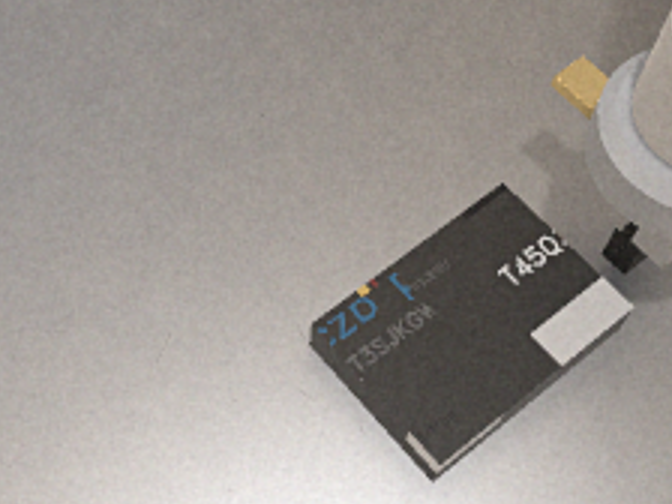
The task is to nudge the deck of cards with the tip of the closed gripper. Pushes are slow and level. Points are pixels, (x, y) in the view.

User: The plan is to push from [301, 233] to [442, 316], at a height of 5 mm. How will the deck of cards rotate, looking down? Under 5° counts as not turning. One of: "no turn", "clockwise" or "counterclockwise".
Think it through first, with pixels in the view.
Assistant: In the view, it goes mostly right.
The center of mass is at [469, 326]. Projected to the push's height, it's at [467, 331].
The push's line passes through the center of mass.
Pushing right, through the center of mass, slides it with almost no turn.
Answer: no turn
